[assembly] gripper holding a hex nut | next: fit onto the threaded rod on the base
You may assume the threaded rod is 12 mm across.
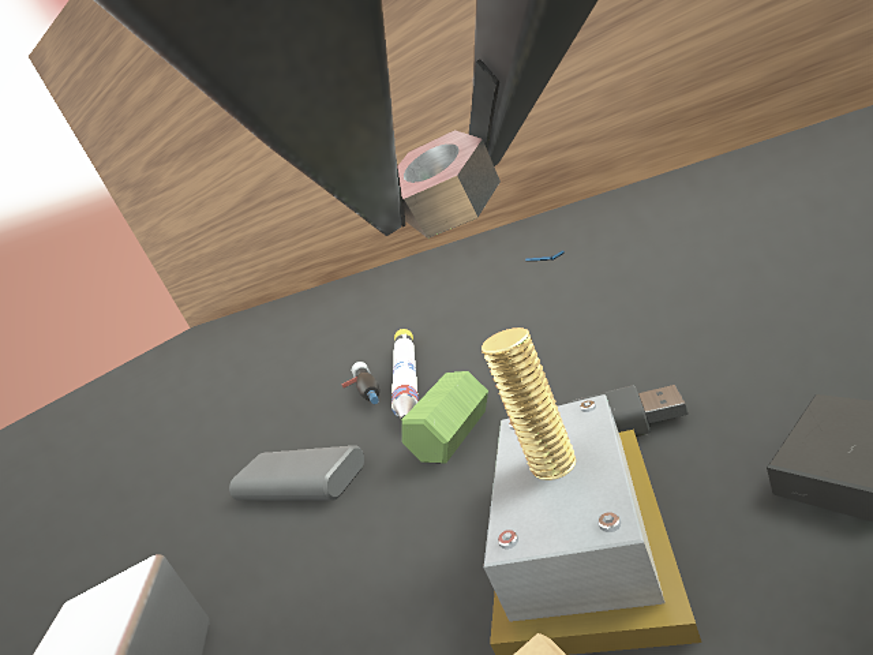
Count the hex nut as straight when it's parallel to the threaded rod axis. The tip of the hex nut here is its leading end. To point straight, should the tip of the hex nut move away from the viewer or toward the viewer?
toward

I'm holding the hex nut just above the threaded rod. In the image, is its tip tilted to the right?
Yes
